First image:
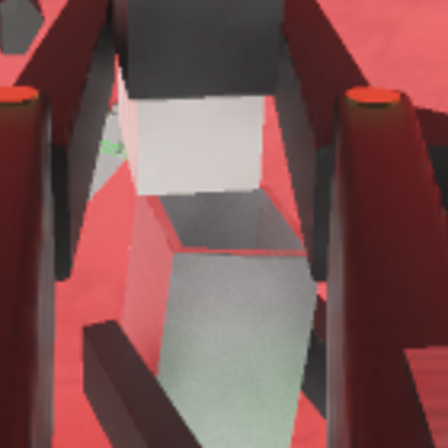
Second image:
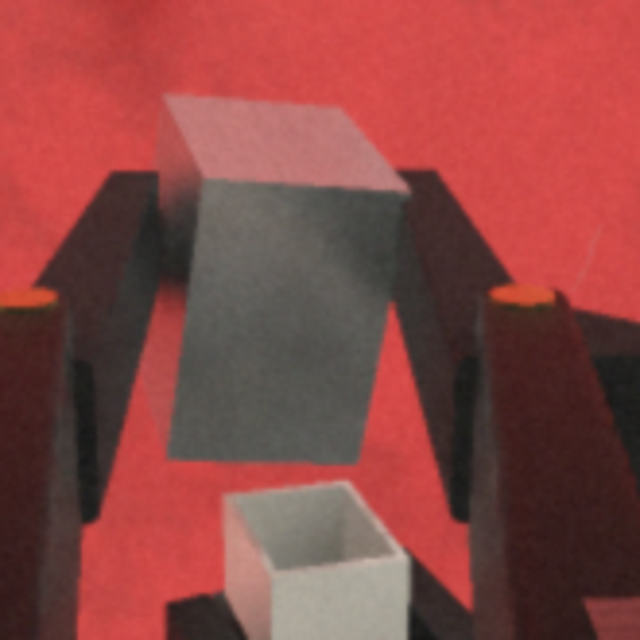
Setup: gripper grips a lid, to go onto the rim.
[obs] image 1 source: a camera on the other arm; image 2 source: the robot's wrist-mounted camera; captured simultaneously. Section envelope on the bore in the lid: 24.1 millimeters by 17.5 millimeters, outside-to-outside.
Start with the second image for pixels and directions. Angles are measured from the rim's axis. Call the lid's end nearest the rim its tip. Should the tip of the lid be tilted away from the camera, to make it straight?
No

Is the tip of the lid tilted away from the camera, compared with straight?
Yes

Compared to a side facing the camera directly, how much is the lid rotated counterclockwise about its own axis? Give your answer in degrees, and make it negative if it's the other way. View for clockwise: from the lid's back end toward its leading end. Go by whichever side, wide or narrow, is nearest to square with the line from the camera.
15

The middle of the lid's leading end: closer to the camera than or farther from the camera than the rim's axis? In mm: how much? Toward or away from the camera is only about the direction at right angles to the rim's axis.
3.6 mm farther

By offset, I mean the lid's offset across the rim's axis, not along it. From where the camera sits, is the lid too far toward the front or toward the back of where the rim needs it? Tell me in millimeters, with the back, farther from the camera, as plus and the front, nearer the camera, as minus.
+3.6 mm

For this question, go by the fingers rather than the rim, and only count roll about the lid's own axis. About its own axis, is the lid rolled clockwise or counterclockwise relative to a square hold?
counterclockwise

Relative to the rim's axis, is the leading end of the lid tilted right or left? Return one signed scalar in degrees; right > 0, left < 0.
-9

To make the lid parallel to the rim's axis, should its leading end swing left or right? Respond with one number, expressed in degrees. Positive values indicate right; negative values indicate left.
9
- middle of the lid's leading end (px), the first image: [225, 216]
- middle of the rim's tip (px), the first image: [185, 151]
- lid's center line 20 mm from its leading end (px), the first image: [208, 340]
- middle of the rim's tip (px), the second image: [312, 525]
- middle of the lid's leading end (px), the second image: [238, 402]
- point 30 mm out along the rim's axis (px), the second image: [313, 270]
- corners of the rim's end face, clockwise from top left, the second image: [223, 494], [347, 480], [409, 559], [271, 577]
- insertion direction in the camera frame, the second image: [0.01, 0.97, 0.26]
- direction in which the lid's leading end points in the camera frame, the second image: [-0.14, 0.92, 0.37]
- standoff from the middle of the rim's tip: 13.7 mm
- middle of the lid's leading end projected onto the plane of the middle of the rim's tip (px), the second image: [239, 512]
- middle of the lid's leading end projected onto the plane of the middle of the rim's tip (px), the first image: [229, 130]

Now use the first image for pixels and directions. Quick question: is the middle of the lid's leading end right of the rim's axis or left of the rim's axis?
right

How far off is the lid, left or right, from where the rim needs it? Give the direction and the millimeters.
5.9 mm right
